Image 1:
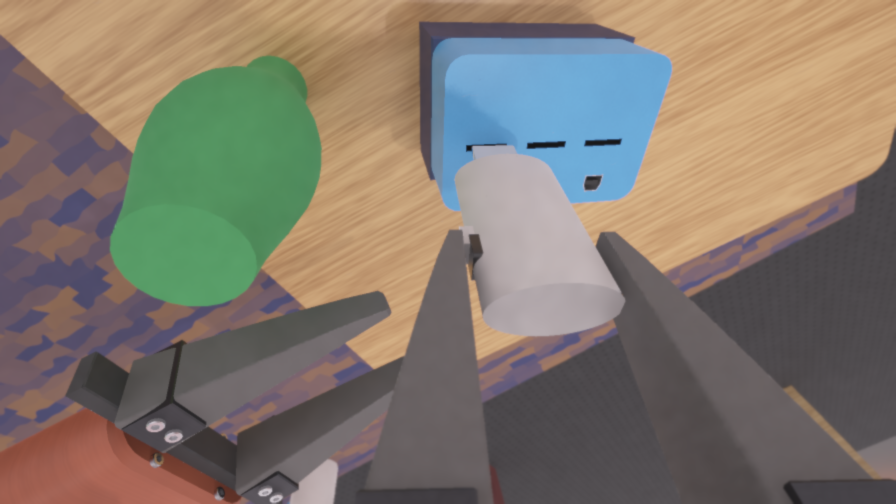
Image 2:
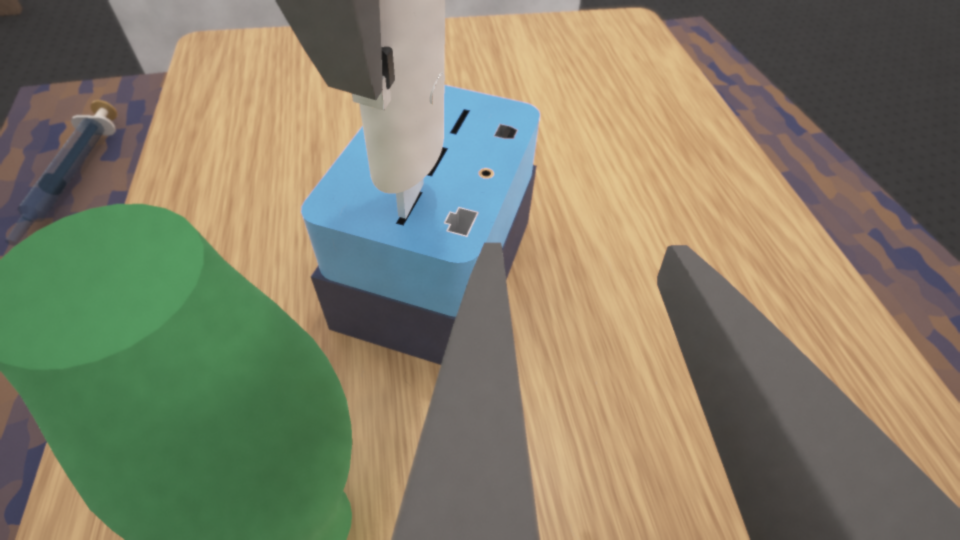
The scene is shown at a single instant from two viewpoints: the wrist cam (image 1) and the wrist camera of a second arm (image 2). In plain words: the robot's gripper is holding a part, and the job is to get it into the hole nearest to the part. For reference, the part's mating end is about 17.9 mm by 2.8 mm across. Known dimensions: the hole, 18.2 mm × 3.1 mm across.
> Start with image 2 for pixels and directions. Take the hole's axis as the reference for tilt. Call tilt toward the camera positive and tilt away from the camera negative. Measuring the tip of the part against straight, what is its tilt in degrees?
-6.0°
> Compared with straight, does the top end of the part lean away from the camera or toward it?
toward
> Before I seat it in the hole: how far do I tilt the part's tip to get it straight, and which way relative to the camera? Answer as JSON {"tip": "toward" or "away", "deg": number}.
{"tip": "toward", "deg": 6.0}
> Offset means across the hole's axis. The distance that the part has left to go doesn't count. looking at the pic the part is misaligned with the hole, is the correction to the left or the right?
to the left
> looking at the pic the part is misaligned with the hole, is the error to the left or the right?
to the right
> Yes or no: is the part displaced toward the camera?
No
